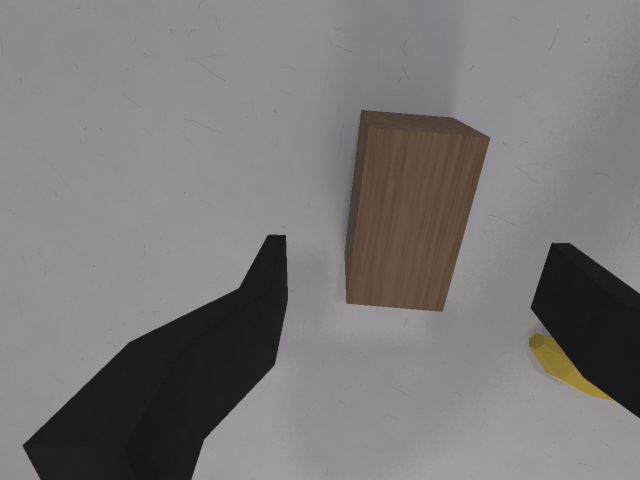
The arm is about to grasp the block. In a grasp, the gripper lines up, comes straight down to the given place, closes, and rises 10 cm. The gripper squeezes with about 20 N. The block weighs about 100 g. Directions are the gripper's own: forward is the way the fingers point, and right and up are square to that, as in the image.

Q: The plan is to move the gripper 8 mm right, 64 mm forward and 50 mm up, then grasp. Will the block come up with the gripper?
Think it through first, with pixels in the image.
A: Open fingertips: (321, 81) and (516, 84)
Their height above the table: 24 mm
Way in: clear.
Between the pads: nothing. They close 2 mm to the side of it.
Answer: No.

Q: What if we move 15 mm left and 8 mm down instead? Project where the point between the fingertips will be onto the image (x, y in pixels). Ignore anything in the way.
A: (360, 293)

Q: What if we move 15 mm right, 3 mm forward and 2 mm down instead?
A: (459, 274)
